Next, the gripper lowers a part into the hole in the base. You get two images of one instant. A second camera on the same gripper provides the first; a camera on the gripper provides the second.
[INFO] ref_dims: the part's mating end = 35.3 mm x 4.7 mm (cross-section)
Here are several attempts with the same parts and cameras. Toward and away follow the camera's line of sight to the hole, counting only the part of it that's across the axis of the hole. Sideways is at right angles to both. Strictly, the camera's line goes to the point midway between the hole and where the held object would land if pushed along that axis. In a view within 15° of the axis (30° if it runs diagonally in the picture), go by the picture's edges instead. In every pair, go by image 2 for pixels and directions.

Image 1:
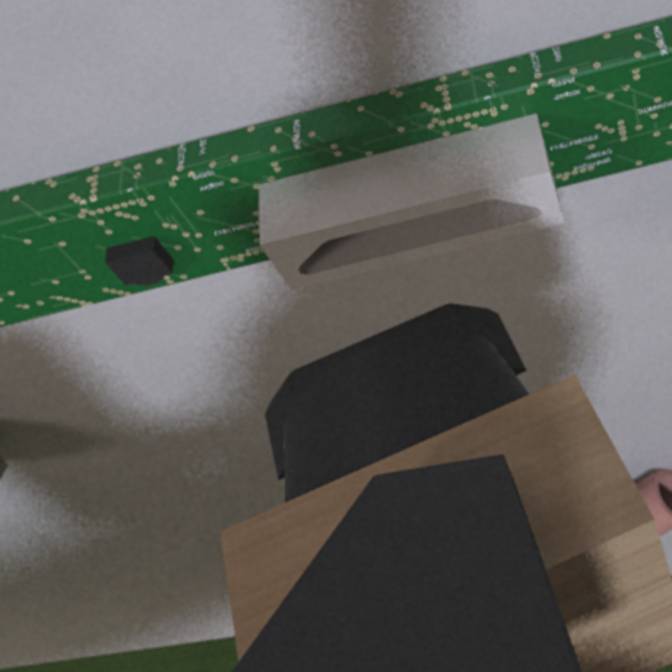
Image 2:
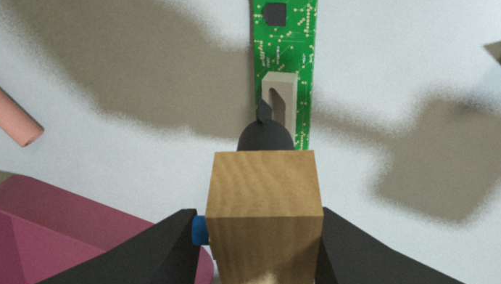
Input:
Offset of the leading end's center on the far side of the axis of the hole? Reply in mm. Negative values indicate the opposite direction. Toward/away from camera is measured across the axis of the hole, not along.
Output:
-6.9

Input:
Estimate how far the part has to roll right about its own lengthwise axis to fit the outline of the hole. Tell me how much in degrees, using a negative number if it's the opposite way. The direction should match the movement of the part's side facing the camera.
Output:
-1
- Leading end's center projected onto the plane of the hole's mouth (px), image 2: [275, 113]

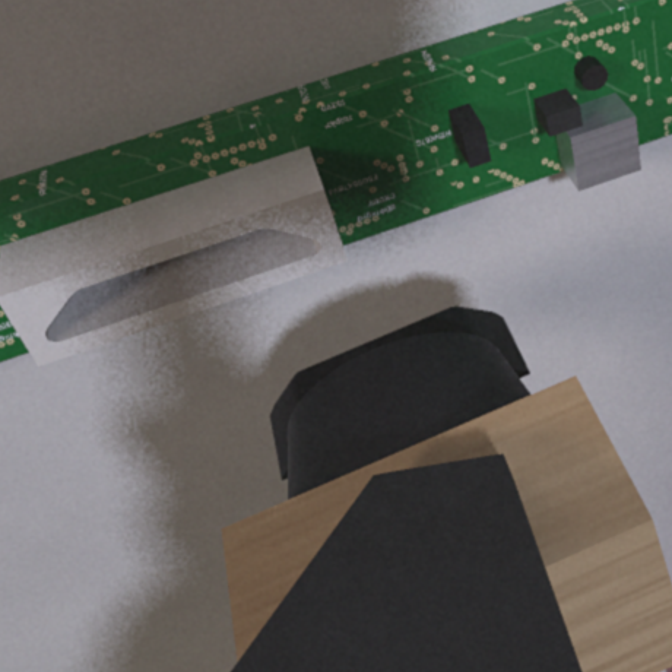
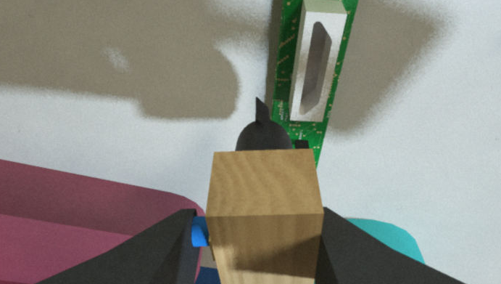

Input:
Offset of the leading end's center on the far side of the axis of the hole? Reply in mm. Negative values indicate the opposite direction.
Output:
18.7

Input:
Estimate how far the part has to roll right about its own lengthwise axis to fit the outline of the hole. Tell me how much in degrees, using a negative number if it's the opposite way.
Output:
5
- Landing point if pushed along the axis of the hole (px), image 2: [263, 119]

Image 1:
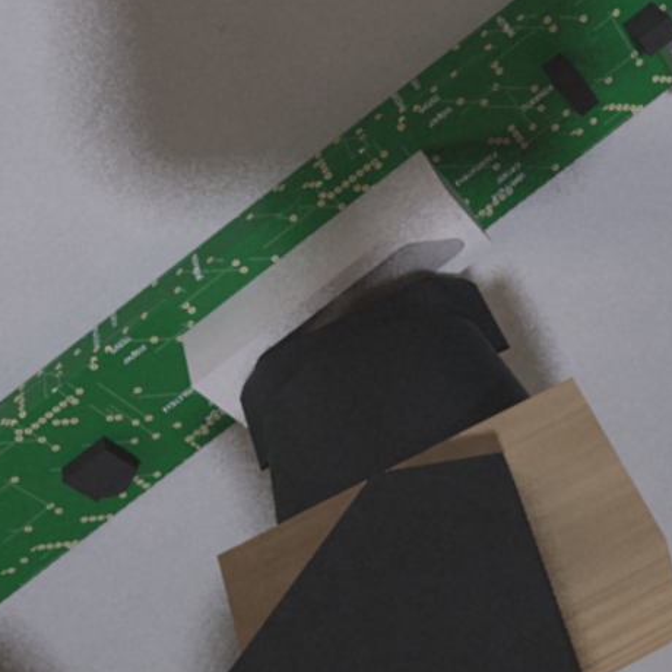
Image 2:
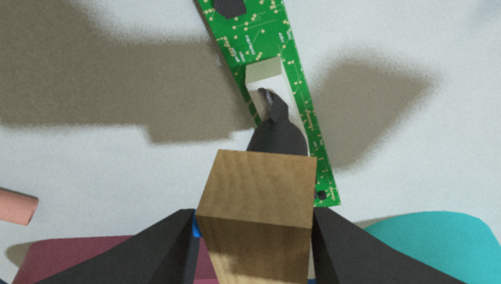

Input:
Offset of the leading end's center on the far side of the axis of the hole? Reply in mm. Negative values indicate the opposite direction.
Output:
0.2

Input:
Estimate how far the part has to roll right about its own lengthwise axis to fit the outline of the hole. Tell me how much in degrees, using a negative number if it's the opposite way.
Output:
-15
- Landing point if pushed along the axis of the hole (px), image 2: [282, 125]

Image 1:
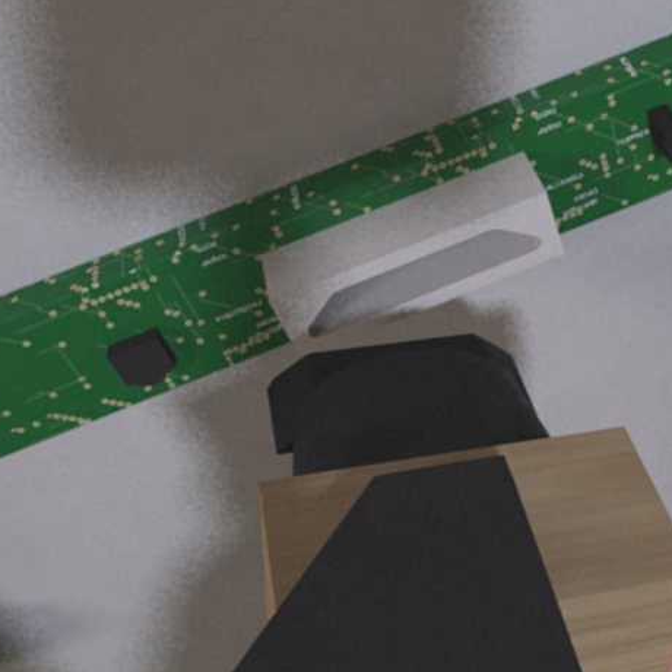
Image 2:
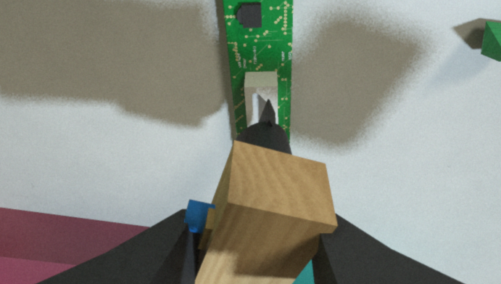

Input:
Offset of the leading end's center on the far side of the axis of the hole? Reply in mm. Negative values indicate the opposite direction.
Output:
-7.6

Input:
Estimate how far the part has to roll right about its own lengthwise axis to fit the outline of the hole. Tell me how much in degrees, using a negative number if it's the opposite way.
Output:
-20
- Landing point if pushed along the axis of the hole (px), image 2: [259, 116]
